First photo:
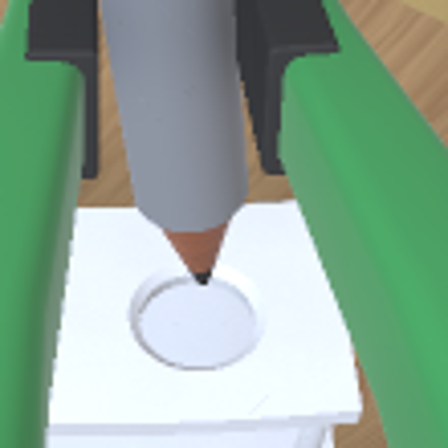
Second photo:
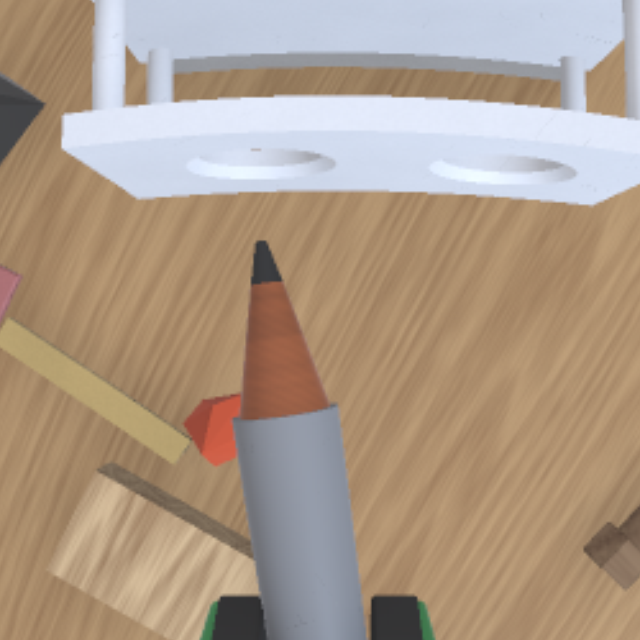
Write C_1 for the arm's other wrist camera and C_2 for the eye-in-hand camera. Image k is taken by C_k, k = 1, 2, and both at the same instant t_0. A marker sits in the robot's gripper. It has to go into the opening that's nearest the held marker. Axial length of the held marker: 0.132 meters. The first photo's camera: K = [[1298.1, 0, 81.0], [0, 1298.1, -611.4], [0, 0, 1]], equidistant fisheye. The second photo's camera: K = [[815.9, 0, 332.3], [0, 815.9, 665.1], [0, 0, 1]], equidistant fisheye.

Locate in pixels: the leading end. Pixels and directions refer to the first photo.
[203, 281]
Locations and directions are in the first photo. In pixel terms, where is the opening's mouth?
[198, 314]
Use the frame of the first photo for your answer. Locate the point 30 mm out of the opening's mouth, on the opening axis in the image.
[208, 231]
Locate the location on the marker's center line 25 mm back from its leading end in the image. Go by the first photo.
[193, 205]
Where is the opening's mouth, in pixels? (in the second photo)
[261, 165]
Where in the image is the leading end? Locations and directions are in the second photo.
[260, 241]
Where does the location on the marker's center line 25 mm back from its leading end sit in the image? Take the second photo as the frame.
[280, 382]
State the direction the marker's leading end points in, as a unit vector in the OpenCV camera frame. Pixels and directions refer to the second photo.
[-0.12, -0.91, -0.40]
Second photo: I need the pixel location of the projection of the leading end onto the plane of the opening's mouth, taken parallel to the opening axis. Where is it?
[260, 164]
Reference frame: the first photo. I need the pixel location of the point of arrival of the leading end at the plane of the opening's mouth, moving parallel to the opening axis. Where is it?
[198, 318]
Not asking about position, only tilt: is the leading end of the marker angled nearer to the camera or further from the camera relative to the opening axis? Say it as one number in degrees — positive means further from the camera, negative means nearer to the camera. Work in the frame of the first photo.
0
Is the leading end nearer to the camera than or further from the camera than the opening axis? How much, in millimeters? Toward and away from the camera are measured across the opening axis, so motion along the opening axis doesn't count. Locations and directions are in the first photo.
1 mm nearer
